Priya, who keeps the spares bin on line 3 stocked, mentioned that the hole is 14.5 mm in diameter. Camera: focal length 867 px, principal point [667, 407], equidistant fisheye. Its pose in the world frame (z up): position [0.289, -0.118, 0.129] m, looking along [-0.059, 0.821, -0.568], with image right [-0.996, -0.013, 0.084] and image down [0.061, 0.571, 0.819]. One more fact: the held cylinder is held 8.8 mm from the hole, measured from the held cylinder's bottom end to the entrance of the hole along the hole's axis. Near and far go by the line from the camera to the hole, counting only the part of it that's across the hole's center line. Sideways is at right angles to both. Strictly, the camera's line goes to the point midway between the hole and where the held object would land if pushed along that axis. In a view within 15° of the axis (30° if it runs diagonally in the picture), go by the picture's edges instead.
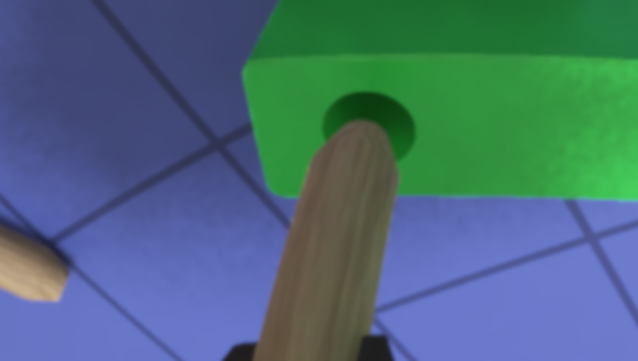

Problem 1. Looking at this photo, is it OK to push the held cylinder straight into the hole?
Not yet. Shift the held cylinder 4.9 mm away from the viewer. Then guide it straight in.

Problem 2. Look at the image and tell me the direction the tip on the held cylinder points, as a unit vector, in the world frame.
[0.00, 0.00, -1.00]

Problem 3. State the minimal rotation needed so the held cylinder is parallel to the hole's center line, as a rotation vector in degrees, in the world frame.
[0, 0, 0]

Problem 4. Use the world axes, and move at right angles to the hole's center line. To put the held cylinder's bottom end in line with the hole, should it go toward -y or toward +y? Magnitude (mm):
+y, 4.6 mm

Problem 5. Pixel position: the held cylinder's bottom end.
[363, 141]

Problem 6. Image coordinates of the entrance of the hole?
[368, 130]

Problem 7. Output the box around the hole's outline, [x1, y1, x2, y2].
[322, 91, 415, 167]

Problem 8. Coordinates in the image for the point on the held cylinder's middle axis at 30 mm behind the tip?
[322, 301]

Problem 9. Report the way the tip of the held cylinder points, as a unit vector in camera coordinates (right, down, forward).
[-0.08, -0.82, 0.57]

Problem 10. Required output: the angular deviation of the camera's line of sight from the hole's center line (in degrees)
38°

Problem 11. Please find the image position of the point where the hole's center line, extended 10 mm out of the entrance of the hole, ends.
[357, 172]

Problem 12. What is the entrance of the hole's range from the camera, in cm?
13.4 cm

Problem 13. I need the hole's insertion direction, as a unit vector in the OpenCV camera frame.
[-0.08, -0.82, 0.57]

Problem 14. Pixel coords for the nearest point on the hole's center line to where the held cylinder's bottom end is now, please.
[358, 167]

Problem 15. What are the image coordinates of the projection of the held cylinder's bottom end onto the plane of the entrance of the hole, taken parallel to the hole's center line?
[373, 104]

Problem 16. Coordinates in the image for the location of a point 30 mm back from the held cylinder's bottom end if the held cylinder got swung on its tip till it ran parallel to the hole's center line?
[323, 301]
